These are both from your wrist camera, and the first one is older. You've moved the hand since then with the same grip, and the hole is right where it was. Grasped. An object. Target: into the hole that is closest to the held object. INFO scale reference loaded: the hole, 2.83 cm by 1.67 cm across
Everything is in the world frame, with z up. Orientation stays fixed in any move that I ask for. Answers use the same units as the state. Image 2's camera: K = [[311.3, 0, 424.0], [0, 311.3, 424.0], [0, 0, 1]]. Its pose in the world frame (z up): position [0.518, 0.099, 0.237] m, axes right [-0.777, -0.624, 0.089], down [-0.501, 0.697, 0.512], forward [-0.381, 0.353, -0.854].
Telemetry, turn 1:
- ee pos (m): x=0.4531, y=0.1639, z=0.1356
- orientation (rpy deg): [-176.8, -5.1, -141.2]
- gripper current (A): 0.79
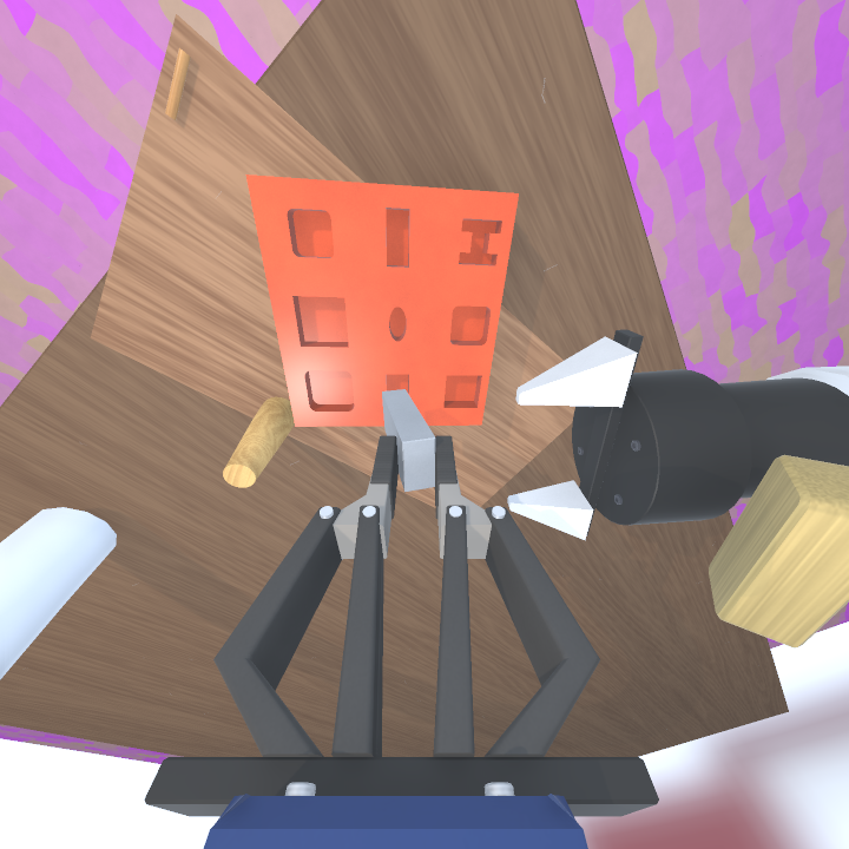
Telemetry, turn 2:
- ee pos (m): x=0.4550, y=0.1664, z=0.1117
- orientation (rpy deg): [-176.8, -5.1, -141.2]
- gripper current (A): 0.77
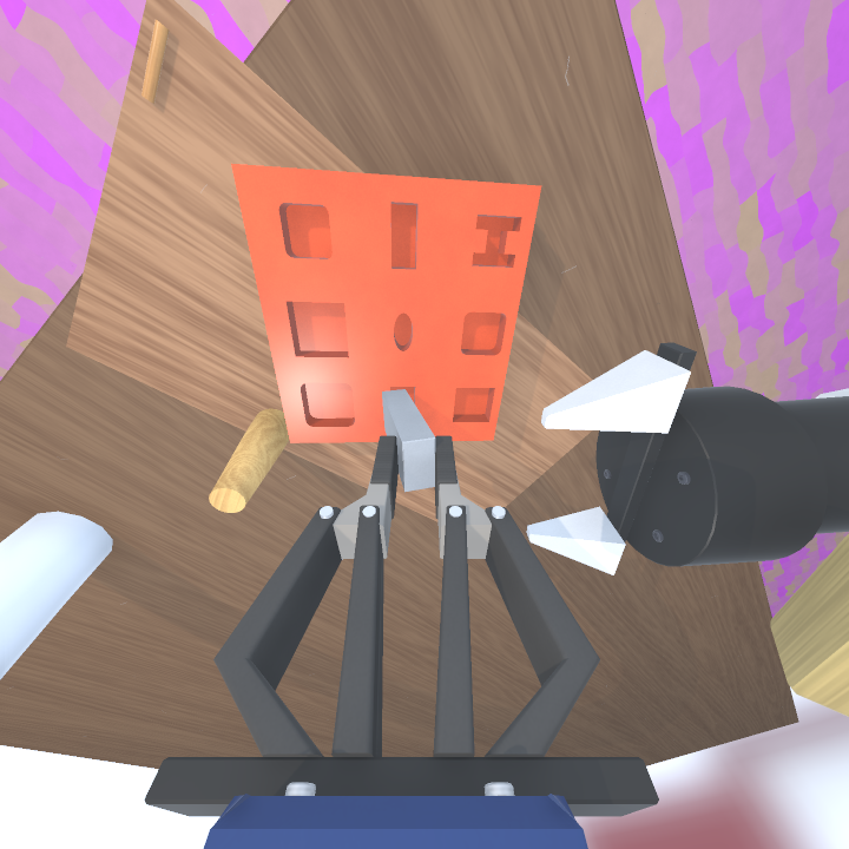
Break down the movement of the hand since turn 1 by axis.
x=0.0019, y=0.0025, z=-0.0239
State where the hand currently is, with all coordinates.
x=0.4550, y=0.1664, z=0.1117
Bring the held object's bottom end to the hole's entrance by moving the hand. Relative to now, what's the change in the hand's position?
x=-0.0055, y=-0.0016, z=-0.0092
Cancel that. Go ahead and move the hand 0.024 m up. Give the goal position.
x=0.4550, y=0.1664, z=0.1357
